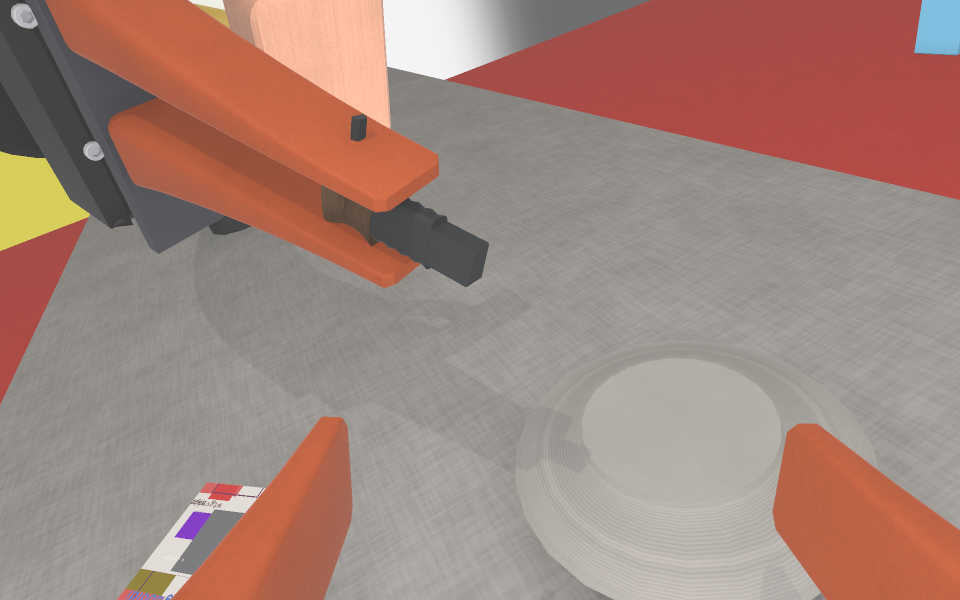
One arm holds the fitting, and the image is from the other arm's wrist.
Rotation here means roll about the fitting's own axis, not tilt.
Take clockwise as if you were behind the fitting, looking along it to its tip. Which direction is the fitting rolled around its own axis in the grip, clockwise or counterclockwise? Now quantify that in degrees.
Counterclockwise, 13 degrees
